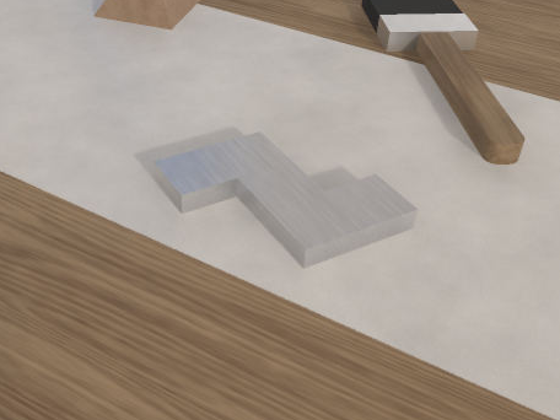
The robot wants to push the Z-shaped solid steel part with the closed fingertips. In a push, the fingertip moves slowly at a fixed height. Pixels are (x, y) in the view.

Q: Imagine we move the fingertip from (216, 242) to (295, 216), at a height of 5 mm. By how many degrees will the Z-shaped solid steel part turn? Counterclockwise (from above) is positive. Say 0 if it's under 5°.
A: 22

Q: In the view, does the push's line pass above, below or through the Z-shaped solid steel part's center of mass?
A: Below it

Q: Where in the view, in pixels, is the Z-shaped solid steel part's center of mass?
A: (279, 193)
